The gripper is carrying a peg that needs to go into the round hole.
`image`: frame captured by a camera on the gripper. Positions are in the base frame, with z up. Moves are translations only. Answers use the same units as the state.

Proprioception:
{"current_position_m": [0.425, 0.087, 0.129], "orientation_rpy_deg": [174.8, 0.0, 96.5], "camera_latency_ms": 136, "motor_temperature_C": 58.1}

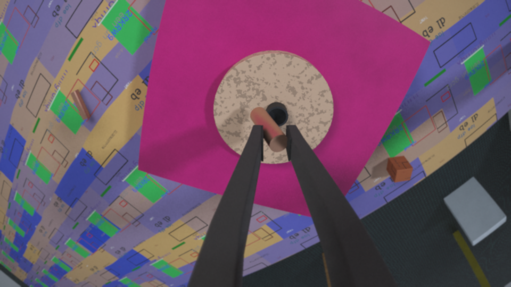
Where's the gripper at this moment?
[0.425, 0.087, 0.129]
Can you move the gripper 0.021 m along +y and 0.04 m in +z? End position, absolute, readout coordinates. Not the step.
[0.425, 0.108, 0.169]
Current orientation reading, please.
[174.8, 0.0, 96.5]
